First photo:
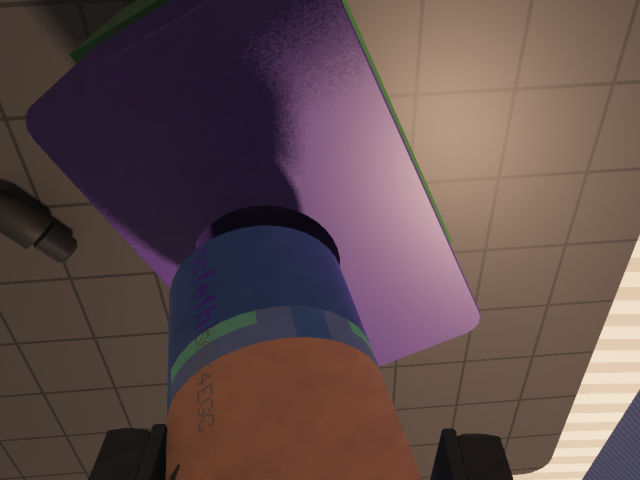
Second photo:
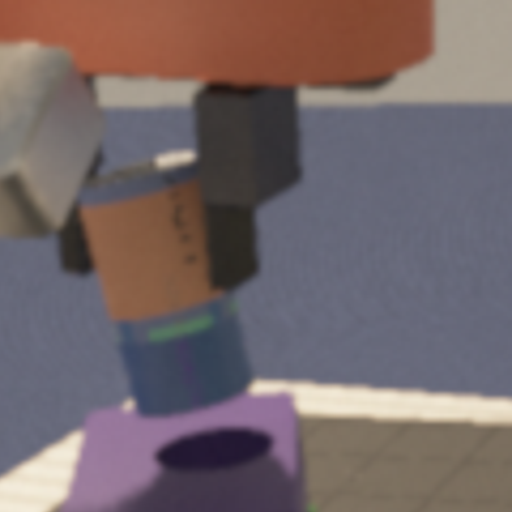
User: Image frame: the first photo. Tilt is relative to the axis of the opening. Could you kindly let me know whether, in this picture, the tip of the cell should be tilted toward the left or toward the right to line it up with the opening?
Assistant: The tip should be tilted toward the right.

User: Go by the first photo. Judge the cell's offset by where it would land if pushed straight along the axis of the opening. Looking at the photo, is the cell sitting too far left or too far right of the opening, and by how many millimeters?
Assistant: Too far left, 1 mm

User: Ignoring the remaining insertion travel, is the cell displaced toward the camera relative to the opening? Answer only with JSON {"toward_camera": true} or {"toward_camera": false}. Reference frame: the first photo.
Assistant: {"toward_camera": true}

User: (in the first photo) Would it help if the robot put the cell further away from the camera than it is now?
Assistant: Yes

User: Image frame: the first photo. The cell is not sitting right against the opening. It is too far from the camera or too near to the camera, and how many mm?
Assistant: Too near to the camera, by 7 mm.
